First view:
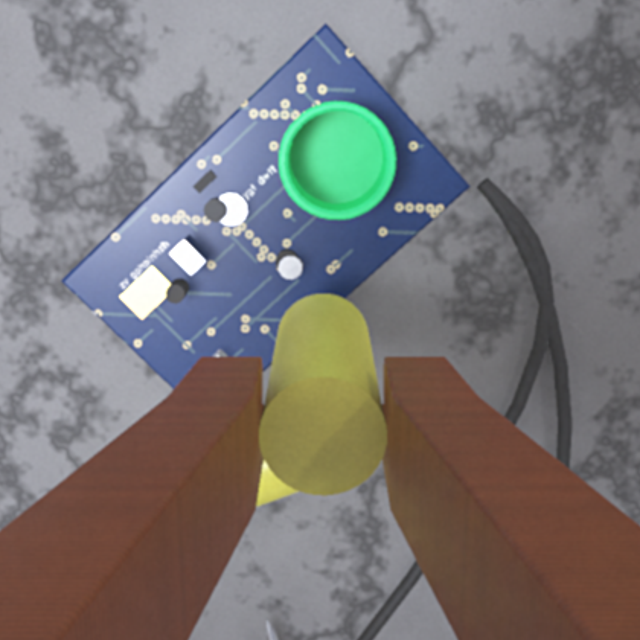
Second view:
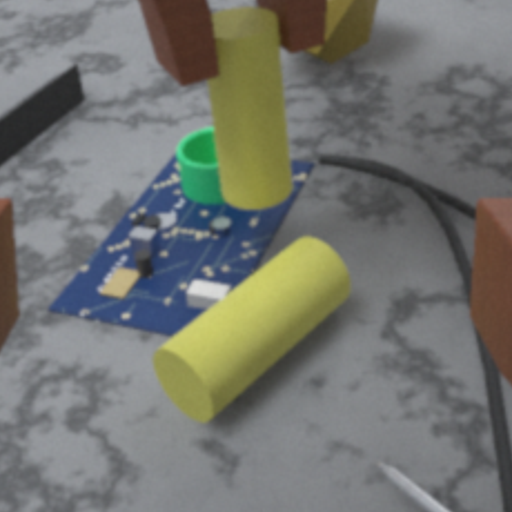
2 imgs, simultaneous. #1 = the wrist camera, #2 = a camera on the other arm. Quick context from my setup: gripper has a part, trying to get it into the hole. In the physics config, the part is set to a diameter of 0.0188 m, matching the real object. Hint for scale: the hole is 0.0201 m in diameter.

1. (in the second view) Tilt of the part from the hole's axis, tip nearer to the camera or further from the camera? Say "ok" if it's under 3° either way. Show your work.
Tip at (257,188)
30 mm back along its center line: (246,89)
If it were straight, that would be at (246,89)
The difference has a component of 0.0 px nearer to the camera
At about 1.83 px/mm, that's 0.0 / 1.83 = 0.0 mm
Its tail end leans asin(0.0 / 30) = 0° that way
=> ok
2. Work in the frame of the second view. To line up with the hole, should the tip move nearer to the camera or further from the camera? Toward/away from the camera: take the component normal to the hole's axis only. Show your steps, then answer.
Tip at (257,188), hole at (215,145)
Gap along the axis ≈ 5.3 mm
Pushed straight in, it lands at (259,205)
Its miss has a component of 64.4 px nearer to the camera
Scale that way ≈ 1.89 px/mm
Offset = 64.4 / 1.89 = 34.1 mm
=> further
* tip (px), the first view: (323,337)
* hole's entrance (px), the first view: (337,161)
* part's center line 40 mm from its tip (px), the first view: (323,414)
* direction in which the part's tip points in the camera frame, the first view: [0.00, -0.23, 0.97]
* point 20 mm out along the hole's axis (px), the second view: (207,86)
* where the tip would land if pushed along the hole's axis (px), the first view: (323,330)
